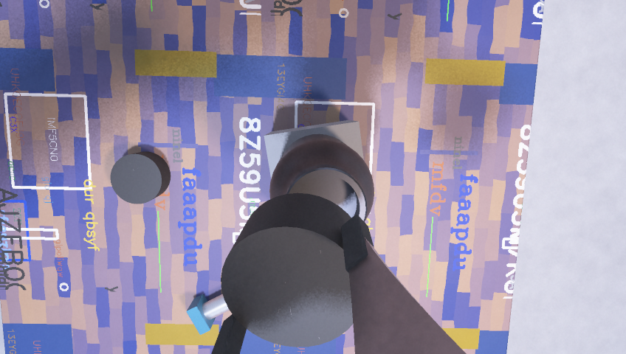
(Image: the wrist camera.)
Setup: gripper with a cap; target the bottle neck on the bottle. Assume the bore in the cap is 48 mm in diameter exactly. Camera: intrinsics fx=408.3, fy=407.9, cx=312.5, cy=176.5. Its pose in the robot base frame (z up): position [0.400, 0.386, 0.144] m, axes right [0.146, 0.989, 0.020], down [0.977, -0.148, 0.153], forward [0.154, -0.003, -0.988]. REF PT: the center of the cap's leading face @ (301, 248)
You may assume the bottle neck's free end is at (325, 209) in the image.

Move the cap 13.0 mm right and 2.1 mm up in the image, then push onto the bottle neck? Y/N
No. Tilt the cap's rear end 7 deg right and 13 deg up in the image, pivoting on its leading end. Then make that move, and push it straight on.
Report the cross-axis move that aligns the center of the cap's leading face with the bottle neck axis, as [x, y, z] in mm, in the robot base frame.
[-0.2, 13.2, 0.0]
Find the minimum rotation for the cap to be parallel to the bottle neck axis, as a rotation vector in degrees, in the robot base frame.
[-9, -11, 0]
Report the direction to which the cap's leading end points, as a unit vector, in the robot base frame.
[-0.20, 0.16, -0.97]
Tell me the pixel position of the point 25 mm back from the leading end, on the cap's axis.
(292, 285)
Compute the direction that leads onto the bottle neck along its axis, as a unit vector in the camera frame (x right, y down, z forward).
[-0.02, -0.15, 0.99]
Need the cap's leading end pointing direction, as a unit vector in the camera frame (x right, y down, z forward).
[0.11, -0.37, 0.92]
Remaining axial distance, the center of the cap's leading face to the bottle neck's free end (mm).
Hard to tell from nearly end-on: probably 46 to 71 mm. A side view would settle it.
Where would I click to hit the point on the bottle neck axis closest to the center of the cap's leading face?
(333, 243)
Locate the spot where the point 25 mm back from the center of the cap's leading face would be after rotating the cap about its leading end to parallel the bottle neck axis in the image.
(301, 271)
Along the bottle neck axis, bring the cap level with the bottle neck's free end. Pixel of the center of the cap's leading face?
(302, 212)
